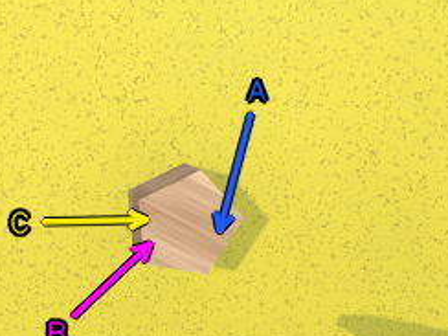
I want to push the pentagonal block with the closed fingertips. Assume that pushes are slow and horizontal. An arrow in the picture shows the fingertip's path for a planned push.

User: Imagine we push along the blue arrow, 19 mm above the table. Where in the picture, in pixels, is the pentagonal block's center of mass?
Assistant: [179, 219]

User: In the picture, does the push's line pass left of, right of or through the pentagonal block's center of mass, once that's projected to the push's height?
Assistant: Right of it

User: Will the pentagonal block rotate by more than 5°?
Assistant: Yes.
